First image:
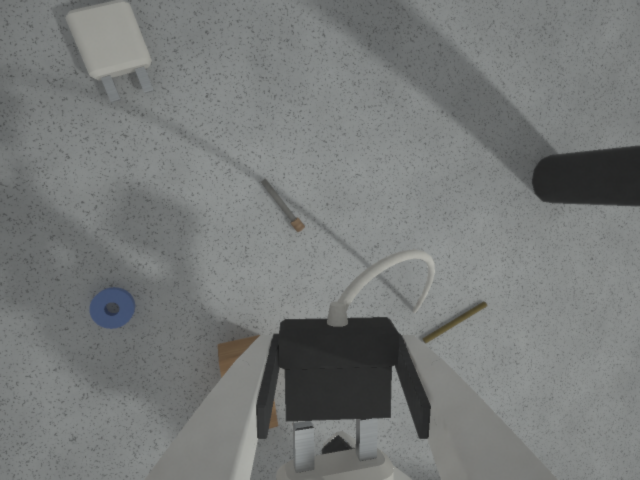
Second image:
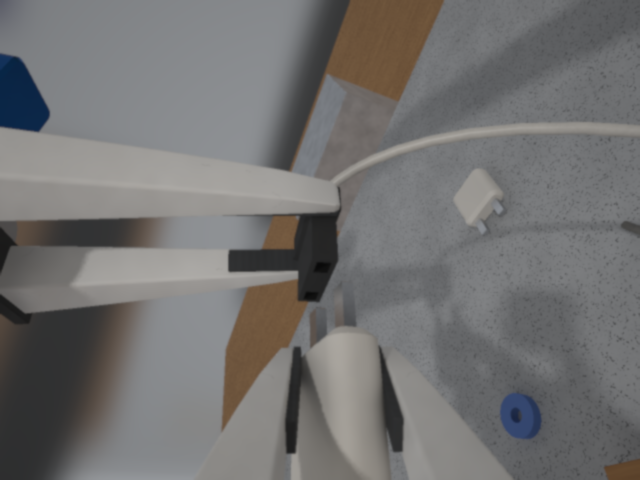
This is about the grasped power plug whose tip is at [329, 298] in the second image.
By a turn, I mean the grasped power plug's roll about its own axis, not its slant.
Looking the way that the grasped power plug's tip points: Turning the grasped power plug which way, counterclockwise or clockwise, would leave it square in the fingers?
Counterclockwise
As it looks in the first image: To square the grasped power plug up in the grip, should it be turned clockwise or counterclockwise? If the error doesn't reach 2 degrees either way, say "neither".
Clockwise
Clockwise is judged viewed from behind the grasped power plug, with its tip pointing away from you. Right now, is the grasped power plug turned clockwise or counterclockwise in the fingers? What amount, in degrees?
21.9 degrees clockwise
